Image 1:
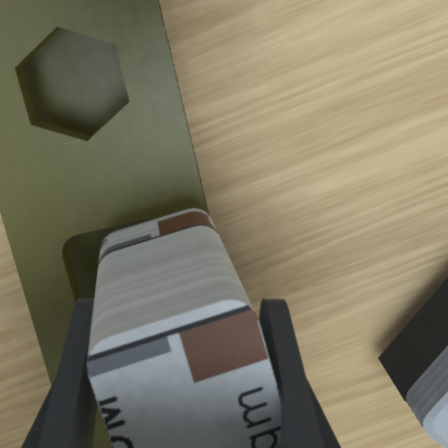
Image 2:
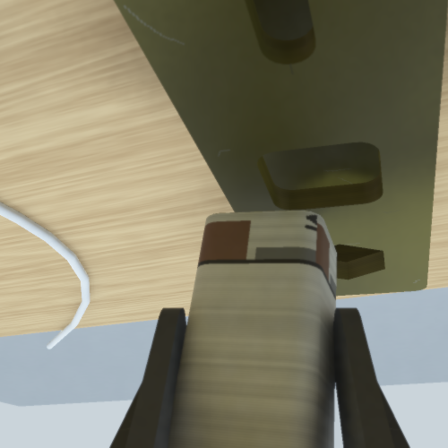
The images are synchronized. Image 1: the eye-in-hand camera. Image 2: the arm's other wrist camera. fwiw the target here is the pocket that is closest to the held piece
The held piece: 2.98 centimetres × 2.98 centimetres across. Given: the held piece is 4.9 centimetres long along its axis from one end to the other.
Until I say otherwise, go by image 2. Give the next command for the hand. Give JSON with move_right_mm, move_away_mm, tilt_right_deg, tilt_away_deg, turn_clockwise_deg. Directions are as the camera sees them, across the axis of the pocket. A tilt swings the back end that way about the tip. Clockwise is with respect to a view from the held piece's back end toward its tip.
{"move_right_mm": 13.2, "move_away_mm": -6.5, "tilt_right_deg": 5, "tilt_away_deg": -1, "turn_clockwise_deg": 3}
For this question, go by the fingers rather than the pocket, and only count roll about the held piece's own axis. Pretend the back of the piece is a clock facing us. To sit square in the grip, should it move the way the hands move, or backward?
It should move the way the hands move, 15.7°.
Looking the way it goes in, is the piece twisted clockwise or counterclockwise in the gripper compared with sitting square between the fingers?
It's twisted counterclockwise in the gripper.
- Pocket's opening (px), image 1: (123,276)
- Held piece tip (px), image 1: (167,272)
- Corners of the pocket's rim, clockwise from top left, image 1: (57,239), (162,214), (187,313), (84,336)
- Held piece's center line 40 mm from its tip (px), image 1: (183,365)
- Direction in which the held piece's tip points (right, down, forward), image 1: [-0.10, -0.13, 0.99]
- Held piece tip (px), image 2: (273,237)
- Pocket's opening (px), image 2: (322,179)
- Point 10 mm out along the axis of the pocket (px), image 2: (324,213)
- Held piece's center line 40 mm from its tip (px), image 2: (257,412)
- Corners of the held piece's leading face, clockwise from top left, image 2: (199,213), (320,208), (339,260), (236,260)
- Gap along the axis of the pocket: 13 mm
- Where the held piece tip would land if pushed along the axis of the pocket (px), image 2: (273,193)
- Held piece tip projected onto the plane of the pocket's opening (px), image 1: (167,251)
